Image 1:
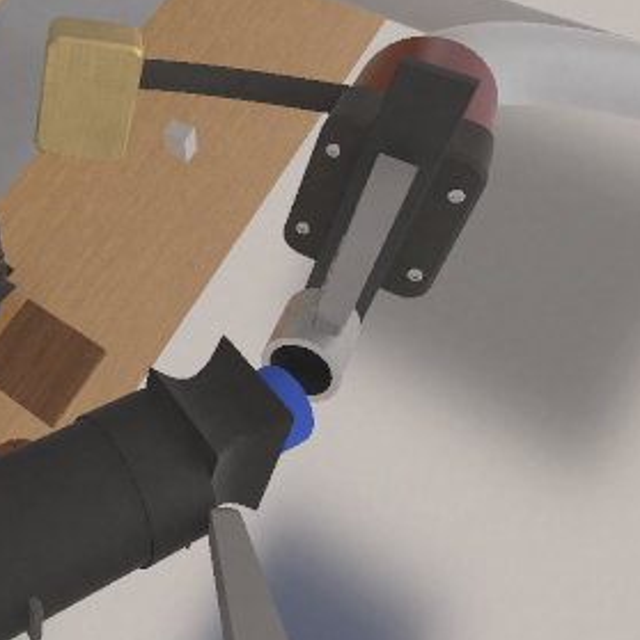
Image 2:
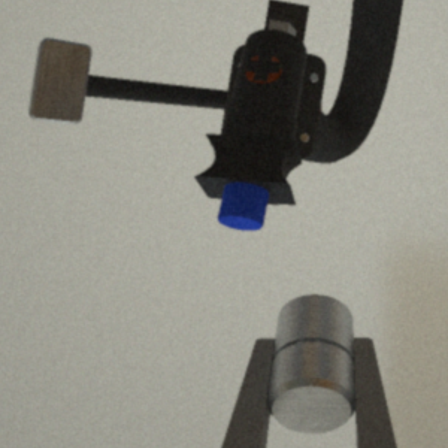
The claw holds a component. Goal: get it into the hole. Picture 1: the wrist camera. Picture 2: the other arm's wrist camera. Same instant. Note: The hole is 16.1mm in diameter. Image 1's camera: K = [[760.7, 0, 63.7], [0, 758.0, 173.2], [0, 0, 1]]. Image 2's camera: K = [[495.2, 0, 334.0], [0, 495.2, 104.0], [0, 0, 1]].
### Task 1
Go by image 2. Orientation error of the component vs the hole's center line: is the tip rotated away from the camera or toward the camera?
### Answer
Away
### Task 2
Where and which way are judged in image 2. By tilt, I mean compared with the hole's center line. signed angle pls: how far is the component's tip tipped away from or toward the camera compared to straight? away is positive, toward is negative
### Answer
+31°
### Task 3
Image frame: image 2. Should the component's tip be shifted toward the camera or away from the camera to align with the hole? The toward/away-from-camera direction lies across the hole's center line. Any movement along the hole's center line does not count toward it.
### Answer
Toward
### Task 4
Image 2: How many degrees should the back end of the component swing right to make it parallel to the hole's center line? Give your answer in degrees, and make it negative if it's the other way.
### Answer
-1
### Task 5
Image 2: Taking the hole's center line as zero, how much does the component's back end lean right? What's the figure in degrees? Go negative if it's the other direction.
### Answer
1
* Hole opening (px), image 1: (299, 370)
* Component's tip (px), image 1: (286, 401)
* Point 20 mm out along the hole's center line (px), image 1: (276, 423)
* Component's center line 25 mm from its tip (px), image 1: (183, 453)
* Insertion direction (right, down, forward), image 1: [0.51, -0.44, 0.74]
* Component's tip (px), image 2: (240, 223)
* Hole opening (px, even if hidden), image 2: (315, 321)
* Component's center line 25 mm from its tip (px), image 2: (253, 157)
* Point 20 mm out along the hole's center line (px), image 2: (318, 265)
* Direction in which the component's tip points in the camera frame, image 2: [-0.10, 0.85, -0.52]
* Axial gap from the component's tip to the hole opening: 38.8 mm
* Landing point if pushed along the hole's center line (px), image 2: (215, 320)
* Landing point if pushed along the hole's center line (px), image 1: (333, 293)
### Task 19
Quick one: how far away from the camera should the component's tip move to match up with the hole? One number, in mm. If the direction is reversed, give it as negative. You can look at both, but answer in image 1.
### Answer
27.1
